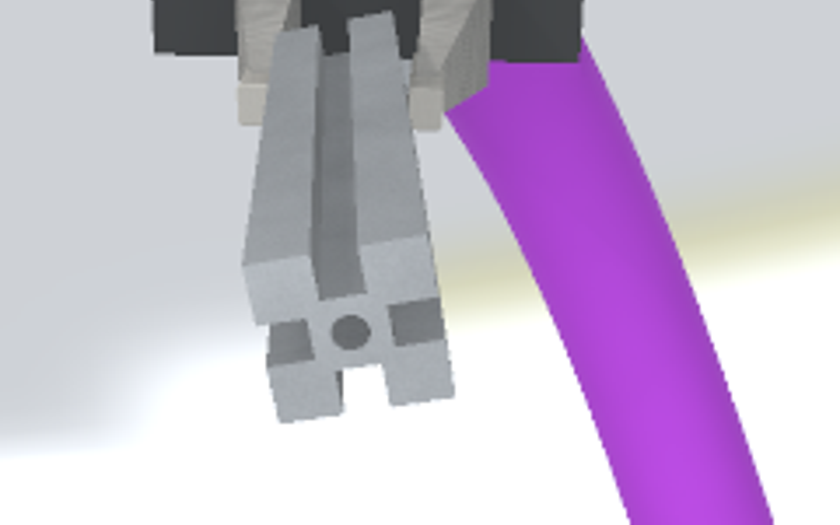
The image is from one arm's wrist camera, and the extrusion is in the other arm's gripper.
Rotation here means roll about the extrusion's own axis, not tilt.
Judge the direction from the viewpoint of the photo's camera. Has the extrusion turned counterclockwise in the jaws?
Yes

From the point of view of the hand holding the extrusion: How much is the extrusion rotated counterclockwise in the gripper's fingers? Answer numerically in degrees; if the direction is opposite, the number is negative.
-11
